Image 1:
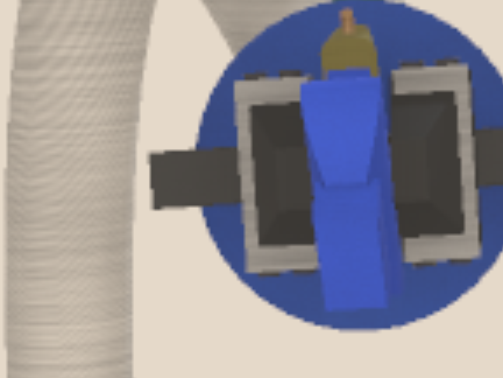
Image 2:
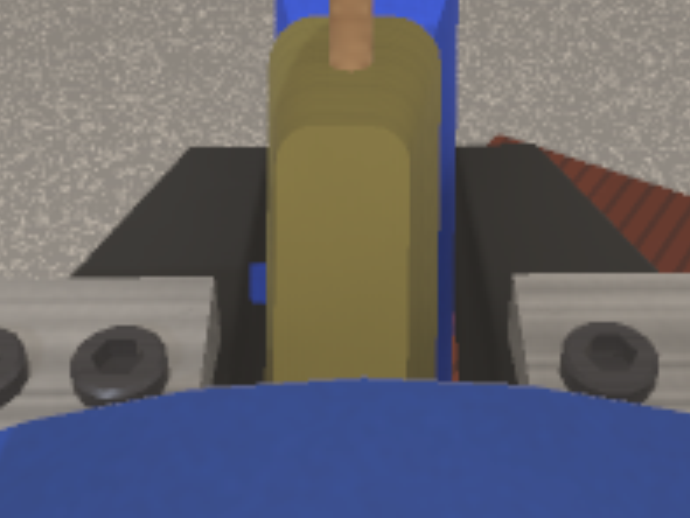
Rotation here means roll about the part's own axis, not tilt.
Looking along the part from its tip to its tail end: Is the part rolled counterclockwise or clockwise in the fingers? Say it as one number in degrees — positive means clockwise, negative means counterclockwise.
-1
